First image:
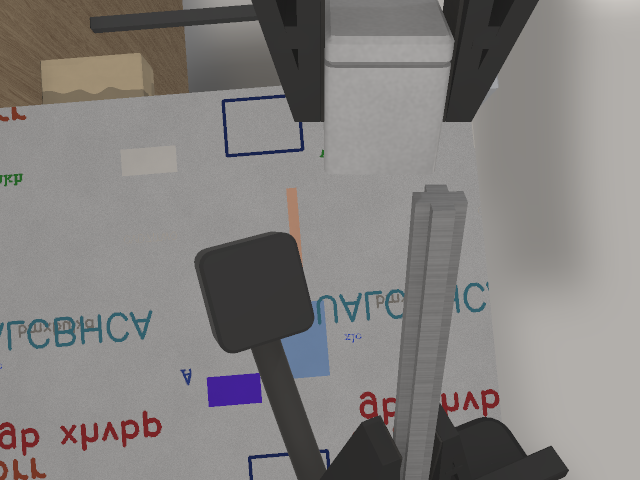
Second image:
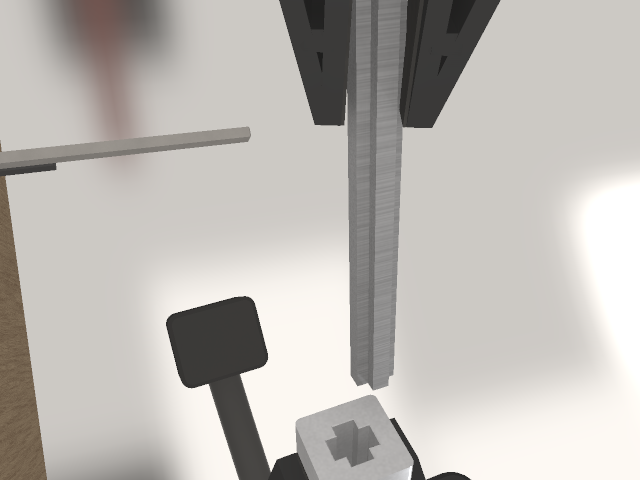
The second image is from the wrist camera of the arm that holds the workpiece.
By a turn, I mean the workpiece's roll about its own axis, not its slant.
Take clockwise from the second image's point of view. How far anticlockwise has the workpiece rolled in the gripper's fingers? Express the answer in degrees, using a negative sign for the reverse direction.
+21

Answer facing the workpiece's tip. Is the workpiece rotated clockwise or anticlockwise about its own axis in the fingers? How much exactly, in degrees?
Clockwise, 21°
